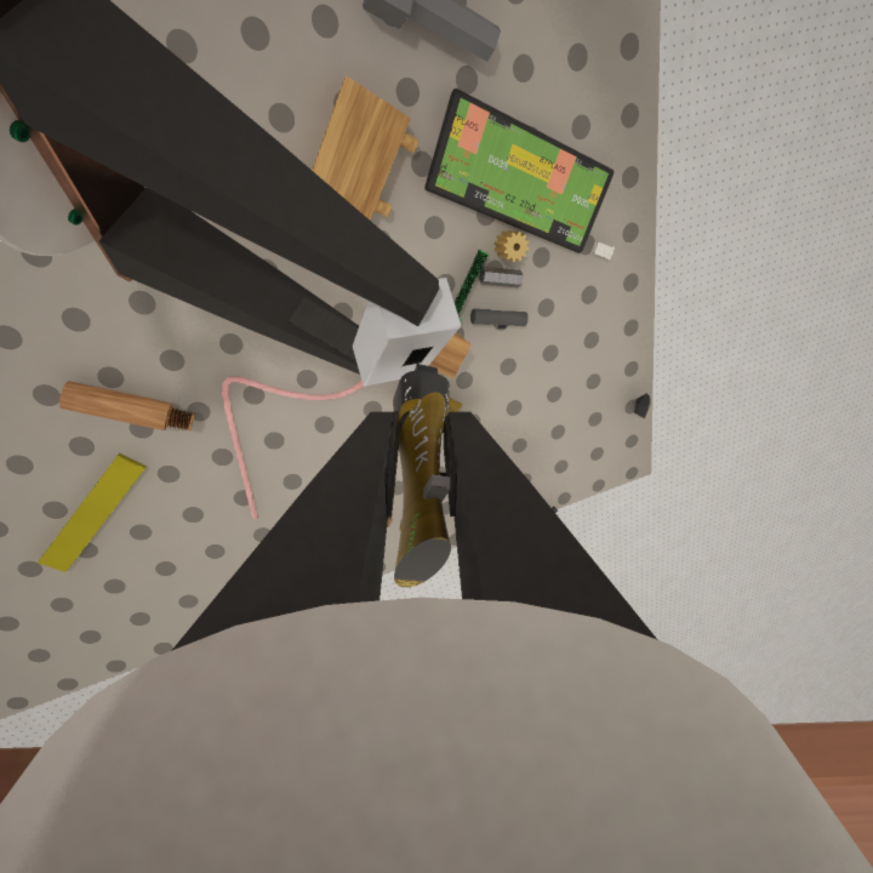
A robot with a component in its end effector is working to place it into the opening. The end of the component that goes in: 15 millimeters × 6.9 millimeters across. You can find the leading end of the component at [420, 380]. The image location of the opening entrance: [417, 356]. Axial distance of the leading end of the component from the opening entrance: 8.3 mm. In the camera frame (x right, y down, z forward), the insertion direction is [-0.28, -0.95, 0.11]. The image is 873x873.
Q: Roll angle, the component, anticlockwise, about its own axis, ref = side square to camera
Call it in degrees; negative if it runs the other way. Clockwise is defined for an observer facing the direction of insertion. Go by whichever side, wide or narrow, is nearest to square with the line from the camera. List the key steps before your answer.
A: Across its tip, its midline runs from [411, 378] to [430, 382]
Square to the camera, that would run from [410, 380] to [430, 380]
So it's rolled about 15° clockwise
So: -15
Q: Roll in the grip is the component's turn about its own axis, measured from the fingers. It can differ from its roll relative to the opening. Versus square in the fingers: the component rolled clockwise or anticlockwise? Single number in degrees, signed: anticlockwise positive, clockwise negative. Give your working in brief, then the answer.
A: Across its tip, its midline runs from [411, 378] to [430, 382]
Square in the fingers, that would run from [410, 380] to [430, 380]
So it's rolled about 15° clockwise
So: -15
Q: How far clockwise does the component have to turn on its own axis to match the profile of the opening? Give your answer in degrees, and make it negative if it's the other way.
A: -3
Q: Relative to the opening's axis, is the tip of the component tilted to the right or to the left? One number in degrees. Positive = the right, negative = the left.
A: 12
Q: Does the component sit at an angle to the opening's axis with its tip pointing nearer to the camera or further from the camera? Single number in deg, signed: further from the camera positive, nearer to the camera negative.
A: 30
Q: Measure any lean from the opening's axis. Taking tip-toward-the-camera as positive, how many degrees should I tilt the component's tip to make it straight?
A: 30 degrees
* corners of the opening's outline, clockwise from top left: [412, 349], [434, 346], [421, 362], [401, 366]
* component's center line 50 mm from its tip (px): [420, 519]
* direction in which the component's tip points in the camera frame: [-0.03, -0.81, 0.58]
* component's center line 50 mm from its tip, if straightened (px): [464, 528]
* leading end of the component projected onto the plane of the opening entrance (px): [413, 356]
